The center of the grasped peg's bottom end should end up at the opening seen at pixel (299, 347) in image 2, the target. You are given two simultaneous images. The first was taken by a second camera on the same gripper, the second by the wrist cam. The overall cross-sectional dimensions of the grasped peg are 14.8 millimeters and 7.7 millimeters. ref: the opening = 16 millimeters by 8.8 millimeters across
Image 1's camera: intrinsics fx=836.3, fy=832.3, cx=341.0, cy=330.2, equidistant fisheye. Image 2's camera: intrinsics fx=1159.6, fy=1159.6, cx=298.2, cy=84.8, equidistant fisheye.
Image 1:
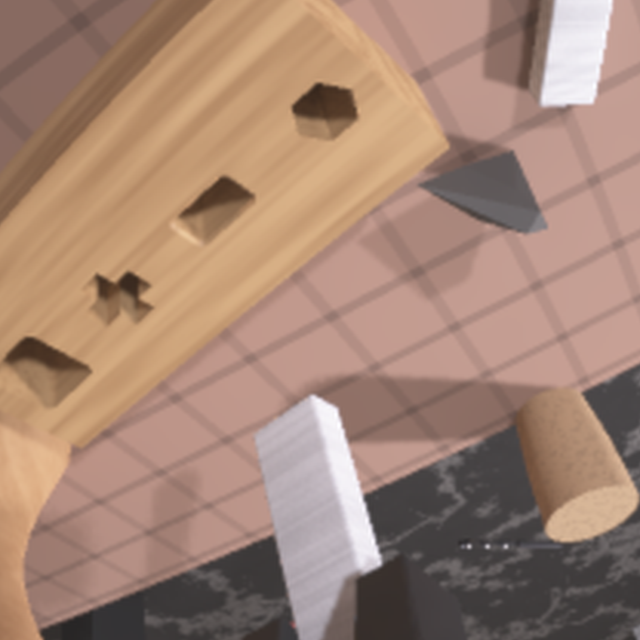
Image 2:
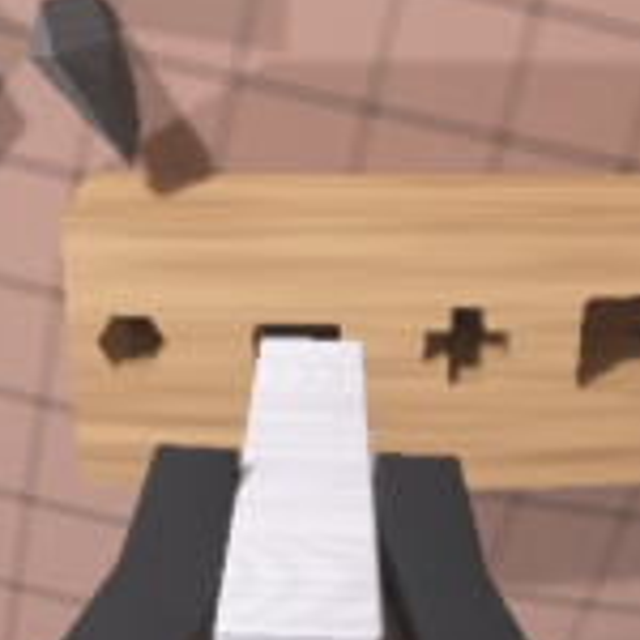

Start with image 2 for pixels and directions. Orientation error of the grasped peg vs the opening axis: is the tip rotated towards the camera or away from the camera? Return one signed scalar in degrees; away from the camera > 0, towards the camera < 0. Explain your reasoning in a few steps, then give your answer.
Tip at (311, 362)
50 mm back along its center line: (304, 532)
If it were straight, that would be at (303, 566)
The difference has a component of 32.1 px towards the camera
At about 7.29 px/mm, that's 32.1 / 7.29 = 4.4 mm
Its back end leans asin(4.4 / 50) = 5° that way, so its tip points away from the camera
Answer: 5
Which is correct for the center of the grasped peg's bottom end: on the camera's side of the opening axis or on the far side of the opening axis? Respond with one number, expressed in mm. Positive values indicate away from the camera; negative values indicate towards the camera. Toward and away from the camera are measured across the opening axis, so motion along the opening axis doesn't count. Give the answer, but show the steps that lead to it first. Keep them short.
Image 2: tip at (311, 362), opening at (299, 347)
Image 1: tip at (294, 419), opening at (212, 211)
Let g be the gap along the axis, d the offset away from image 2's camera, and s the offset to the right in image 2
s ≈ 2.2 mm
In image 2 it looks 2.2 mm out along the axis: 0.44 g + 0.9 d - 0.01 s = 2.2
In image 1 it looks 39.3 mm out along the axis: 0.6 g - 0.61 d + 0.52 s = 39.3
Solving: g = 44.2 mm, d = -19.1 mm
Answer: -19.1
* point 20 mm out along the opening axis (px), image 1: (218, 274)
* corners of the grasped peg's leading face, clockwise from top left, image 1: (256, 432), (310, 394), (332, 406), (278, 442)
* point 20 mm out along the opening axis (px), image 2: (296, 397)
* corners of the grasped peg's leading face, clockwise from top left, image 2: (266, 341), (358, 344), (356, 384), (265, 380)
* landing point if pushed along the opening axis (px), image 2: (315, 253)
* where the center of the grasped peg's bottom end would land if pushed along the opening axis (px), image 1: (266, 264)
